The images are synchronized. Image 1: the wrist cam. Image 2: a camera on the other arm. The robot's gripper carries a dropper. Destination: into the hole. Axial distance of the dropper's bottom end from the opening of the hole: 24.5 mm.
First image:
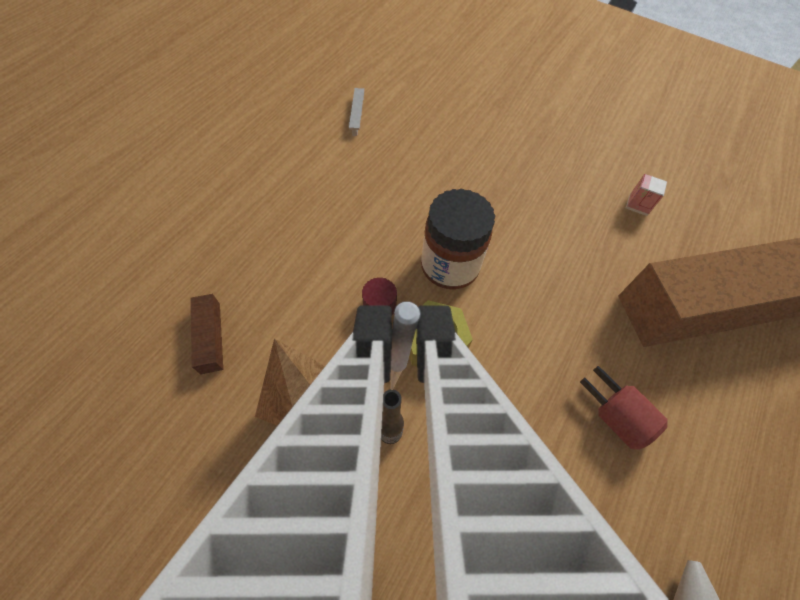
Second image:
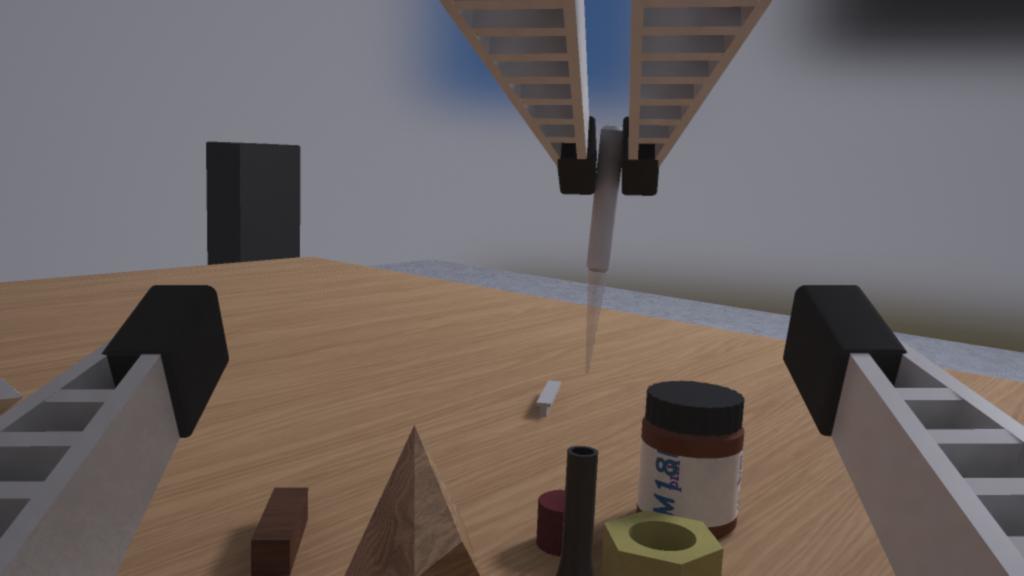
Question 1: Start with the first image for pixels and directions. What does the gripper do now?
Swing the dropper's top 3° to the left, pivoting on its bottom. Shift the dropper 3 mm further from the camera. Then slide it straight in.
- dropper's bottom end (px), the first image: (391, 388)
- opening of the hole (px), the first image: (391, 399)
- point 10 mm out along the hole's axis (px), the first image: (391, 392)
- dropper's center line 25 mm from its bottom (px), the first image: (396, 368)
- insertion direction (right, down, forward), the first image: [-0.05, 0.47, 0.88]
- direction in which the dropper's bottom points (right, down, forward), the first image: [-0.10, 0.46, 0.88]
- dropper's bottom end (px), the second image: (586, 373)
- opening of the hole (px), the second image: (582, 451)
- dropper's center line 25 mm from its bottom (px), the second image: (595, 288)
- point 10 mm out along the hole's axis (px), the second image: (584, 418)
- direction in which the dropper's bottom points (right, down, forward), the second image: [-0.09, 0.98, 0.17]
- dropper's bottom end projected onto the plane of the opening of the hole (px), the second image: (582, 454)
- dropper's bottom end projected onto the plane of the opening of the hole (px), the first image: (391, 404)
